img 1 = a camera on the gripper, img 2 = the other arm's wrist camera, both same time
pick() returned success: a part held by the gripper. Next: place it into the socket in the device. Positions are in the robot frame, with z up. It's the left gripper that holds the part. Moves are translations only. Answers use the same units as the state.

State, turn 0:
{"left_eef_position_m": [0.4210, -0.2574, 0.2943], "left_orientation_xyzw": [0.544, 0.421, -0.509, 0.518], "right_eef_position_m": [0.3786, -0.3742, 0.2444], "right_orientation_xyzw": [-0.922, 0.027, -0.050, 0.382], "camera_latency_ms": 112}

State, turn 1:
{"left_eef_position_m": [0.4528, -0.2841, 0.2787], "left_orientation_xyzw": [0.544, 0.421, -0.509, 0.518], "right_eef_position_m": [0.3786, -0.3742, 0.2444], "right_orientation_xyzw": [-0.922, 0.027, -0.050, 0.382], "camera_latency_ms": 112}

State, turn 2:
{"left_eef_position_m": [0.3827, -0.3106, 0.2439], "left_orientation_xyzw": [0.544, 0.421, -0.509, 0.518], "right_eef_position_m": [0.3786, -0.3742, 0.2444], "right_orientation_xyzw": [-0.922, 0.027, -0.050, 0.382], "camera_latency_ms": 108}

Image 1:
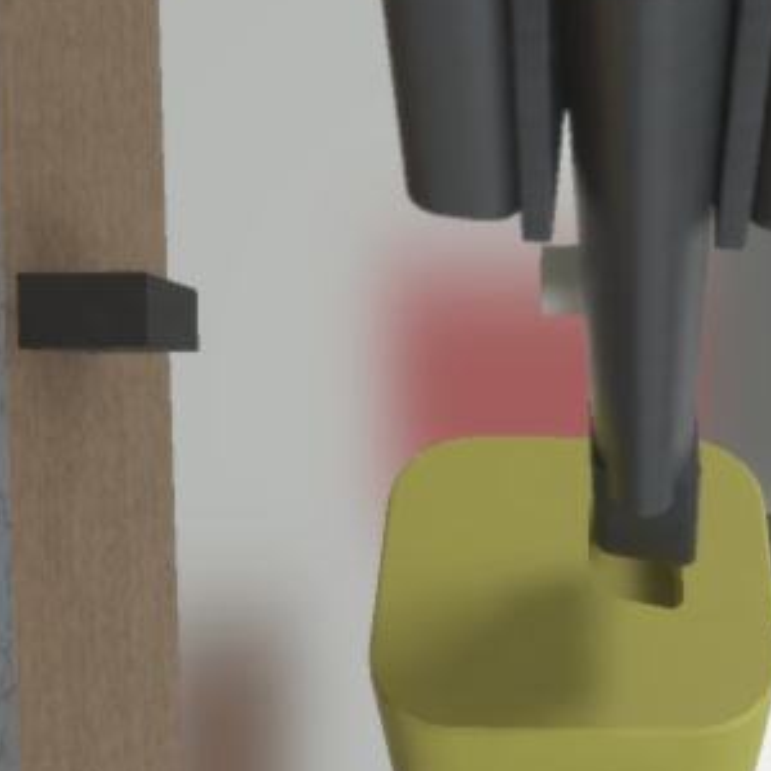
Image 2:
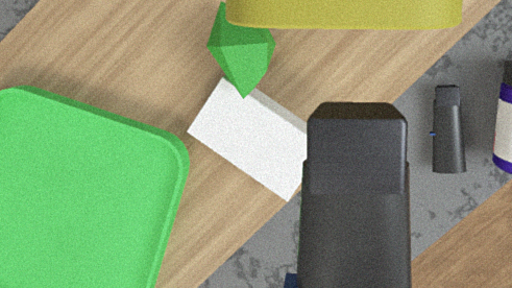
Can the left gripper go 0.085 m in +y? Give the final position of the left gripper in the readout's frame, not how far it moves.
[0.3827, -0.2256, 0.2439]
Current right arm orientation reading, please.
[-0.922, 0.027, -0.050, 0.382]
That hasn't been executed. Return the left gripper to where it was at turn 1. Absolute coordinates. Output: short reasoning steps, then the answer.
Now at [0.3827, -0.3106, 0.2439]
Move by [0.0701, 0.0265, 0.0348]
x: 0.3827 + 0.0701 = 0.4528
y: -0.3106 + 0.0265 = -0.2841
z: 0.2439 + 0.0348 = 0.2787
Final answer: [0.4528, -0.2841, 0.2787]
